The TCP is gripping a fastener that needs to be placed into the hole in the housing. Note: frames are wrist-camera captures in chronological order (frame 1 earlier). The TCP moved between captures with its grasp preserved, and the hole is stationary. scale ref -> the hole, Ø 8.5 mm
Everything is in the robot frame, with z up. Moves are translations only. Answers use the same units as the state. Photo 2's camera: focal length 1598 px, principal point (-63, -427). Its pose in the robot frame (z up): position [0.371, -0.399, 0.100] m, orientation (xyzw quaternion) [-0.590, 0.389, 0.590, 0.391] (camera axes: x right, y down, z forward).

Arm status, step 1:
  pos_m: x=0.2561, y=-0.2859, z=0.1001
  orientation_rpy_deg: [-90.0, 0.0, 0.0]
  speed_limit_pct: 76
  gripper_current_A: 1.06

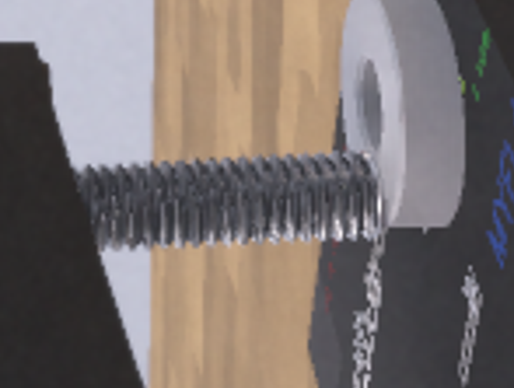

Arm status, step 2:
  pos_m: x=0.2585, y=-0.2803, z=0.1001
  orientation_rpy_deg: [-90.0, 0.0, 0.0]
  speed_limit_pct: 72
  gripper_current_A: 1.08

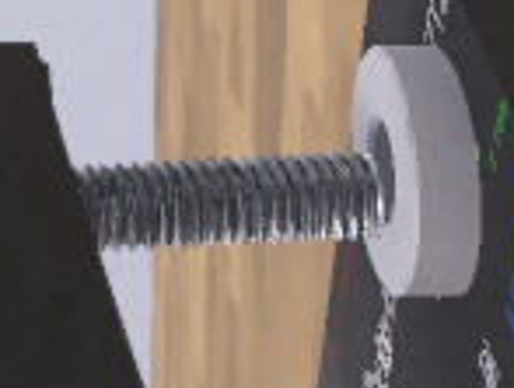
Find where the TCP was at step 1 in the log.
x=0.2561, y=-0.2859, z=0.1001

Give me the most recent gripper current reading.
1.08 A
